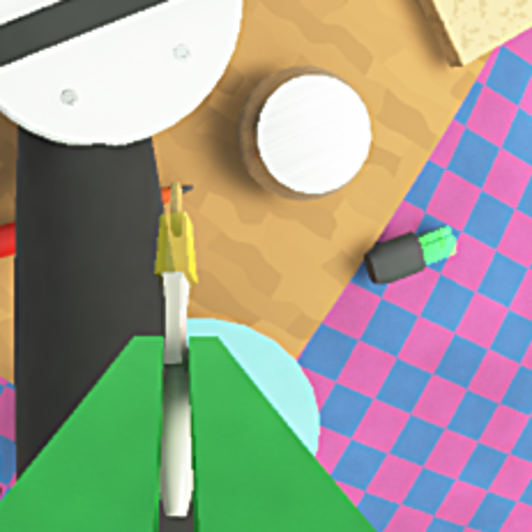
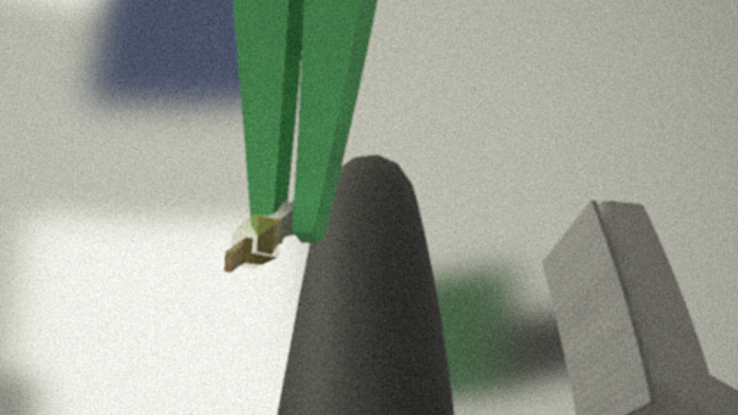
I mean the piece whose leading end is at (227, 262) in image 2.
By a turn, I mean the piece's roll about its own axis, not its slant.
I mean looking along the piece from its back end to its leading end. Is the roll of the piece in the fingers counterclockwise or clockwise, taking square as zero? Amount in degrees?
counterclockwise, 11.8°

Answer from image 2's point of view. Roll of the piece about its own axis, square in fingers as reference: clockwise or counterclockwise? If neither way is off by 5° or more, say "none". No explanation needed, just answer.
clockwise

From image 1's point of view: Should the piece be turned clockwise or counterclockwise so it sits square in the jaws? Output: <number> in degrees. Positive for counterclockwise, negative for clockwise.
-11.8
